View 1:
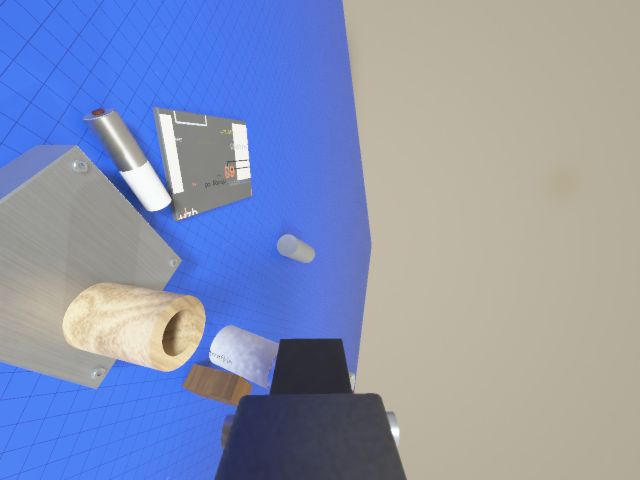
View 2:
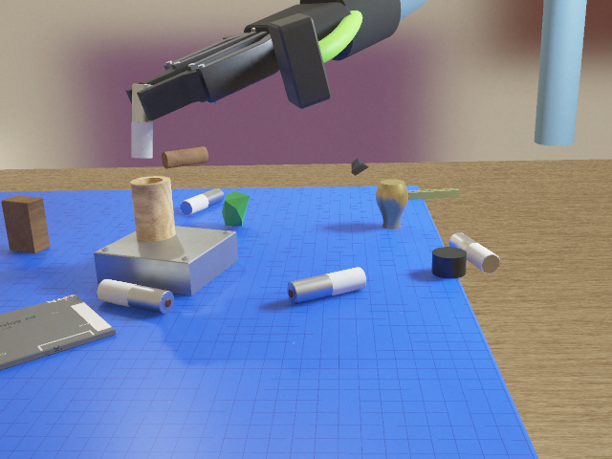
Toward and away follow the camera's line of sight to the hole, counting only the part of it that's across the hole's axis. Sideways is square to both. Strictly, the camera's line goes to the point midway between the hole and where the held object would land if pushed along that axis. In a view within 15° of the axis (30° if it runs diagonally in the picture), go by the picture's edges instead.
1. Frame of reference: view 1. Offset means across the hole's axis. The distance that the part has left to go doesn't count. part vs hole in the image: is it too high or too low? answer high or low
low
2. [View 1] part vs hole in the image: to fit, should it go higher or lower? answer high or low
high
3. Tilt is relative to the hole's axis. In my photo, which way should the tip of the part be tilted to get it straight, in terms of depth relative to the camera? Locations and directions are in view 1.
Toward the camera
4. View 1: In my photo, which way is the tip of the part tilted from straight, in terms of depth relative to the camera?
Away from the camera
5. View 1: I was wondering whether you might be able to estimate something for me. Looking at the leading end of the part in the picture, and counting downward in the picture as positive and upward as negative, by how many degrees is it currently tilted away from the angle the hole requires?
-9°
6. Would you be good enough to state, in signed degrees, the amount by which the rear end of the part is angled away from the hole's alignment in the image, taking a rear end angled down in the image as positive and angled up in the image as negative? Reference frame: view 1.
+9°
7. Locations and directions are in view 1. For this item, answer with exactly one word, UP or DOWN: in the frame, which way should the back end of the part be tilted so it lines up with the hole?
UP
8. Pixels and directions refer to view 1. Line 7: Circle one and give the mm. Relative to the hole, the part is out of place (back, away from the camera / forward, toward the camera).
Back, away from the camera, 5 mm
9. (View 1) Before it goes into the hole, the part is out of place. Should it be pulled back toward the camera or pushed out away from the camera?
Pulled back
